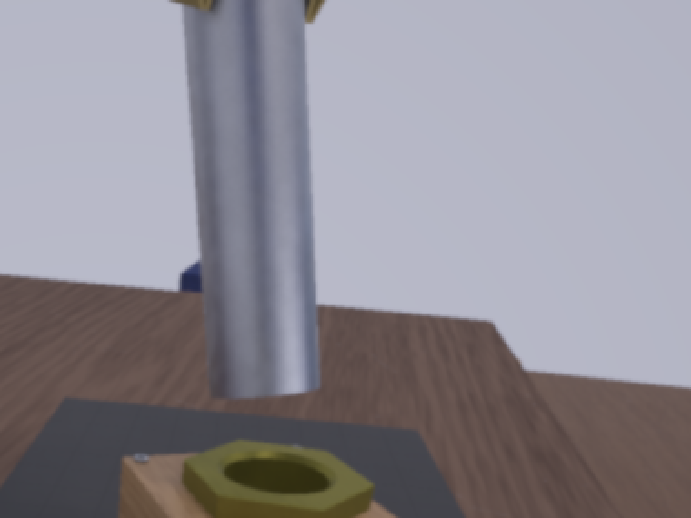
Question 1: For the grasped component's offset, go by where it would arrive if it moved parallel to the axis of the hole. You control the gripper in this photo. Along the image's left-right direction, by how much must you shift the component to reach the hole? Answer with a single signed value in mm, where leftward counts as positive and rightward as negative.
-7.6 mm

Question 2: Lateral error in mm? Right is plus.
-7.6 mm

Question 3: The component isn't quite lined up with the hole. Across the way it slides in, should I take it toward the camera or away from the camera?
toward

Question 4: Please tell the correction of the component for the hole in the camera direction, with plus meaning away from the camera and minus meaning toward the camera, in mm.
-2.8 mm

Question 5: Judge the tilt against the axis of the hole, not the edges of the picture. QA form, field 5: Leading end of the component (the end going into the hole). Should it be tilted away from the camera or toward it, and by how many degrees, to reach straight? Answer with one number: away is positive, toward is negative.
10.4°

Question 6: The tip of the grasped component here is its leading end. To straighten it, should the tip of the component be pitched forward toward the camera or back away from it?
The tip should be pitched back away from the camera.

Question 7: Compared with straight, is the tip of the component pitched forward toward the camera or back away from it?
The tip is pitched forward toward the camera.

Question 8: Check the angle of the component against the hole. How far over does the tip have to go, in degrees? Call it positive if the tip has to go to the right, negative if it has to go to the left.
-11.1°

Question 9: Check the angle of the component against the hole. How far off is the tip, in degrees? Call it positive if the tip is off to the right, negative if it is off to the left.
+11.1°
